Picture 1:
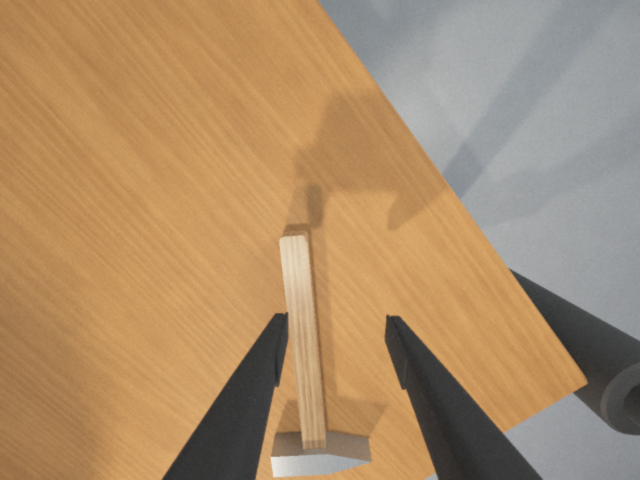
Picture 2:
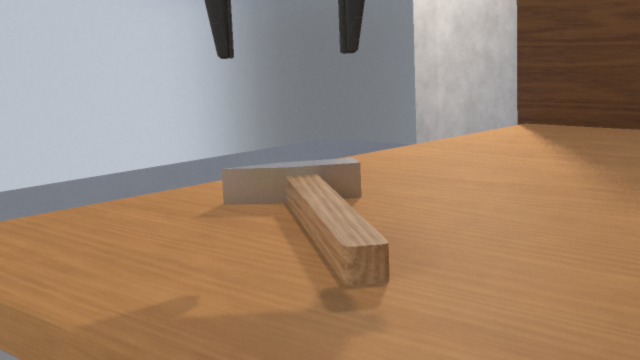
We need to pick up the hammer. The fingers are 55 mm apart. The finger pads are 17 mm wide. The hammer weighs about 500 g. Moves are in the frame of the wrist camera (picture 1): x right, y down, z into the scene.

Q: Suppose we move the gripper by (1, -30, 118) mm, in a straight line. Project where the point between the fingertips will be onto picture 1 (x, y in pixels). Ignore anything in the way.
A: (330, 259)

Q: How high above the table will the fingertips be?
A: -7 mm

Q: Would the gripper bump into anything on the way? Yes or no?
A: Yes

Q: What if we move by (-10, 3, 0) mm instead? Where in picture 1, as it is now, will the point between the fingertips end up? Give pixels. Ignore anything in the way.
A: (319, 331)

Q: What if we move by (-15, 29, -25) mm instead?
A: (308, 402)

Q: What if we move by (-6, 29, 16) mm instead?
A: (326, 364)

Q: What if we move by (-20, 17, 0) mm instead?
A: (300, 355)
